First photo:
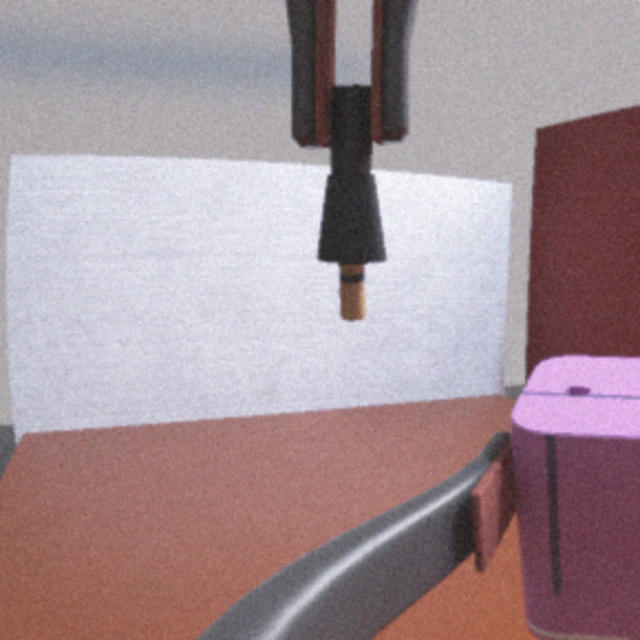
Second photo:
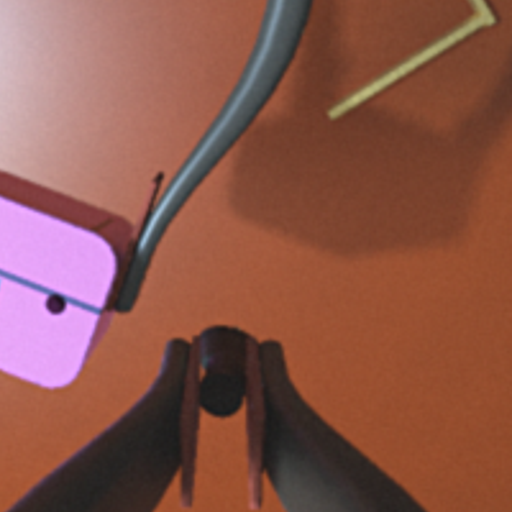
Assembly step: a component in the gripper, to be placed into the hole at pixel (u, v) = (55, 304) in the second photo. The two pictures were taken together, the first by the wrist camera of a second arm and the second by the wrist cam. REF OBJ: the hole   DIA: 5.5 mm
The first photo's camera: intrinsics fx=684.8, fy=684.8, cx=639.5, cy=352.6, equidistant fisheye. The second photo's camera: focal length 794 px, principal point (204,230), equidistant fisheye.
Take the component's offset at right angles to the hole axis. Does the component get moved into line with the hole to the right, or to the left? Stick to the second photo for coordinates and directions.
left
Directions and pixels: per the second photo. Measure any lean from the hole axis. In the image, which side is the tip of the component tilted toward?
Right
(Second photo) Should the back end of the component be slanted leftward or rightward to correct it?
It should be slanted rightward.
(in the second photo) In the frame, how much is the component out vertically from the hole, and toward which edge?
3 mm, toward the bottom edge
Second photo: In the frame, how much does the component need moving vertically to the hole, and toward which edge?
3 mm, toward the top edge
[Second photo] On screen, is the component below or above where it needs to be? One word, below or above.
below
